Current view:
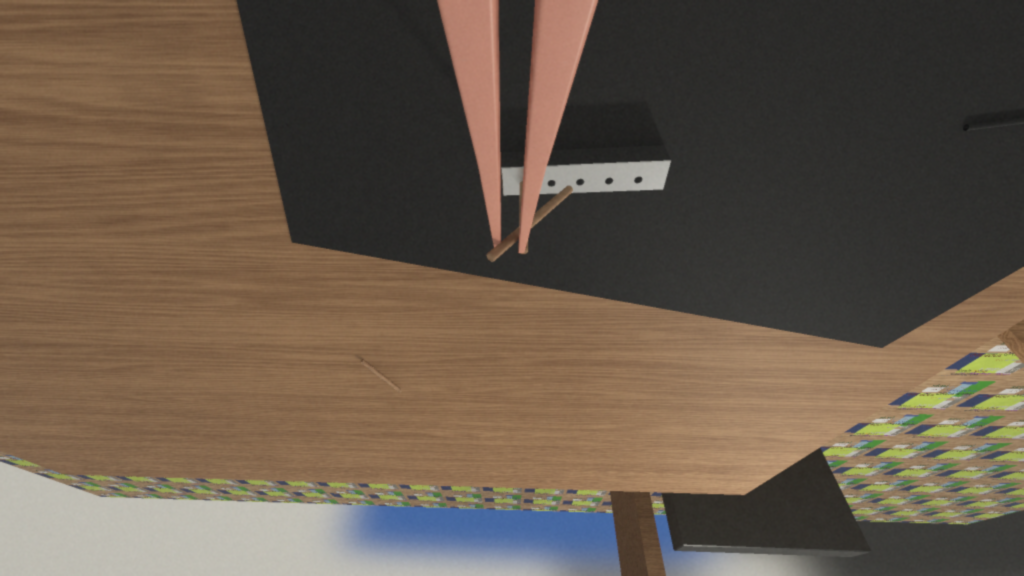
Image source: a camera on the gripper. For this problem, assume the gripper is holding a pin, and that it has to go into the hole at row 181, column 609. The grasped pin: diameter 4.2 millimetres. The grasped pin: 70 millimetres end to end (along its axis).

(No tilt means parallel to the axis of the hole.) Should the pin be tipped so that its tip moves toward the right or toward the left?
Its tip should move toward the left.
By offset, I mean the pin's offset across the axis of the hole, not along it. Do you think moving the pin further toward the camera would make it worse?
Yes
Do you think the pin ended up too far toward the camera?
Yes
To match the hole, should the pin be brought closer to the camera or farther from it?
Farther
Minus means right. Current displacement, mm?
20.9 mm
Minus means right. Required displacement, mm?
-20.9 mm
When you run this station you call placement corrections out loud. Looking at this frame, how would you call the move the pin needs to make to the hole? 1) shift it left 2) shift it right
2
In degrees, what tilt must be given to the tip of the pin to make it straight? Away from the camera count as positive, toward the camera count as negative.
-17°
